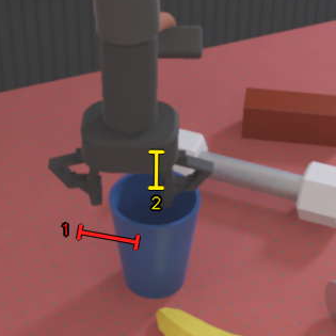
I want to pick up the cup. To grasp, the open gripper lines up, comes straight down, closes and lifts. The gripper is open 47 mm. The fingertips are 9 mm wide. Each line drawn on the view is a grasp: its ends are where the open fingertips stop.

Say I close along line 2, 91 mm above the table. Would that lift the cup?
No
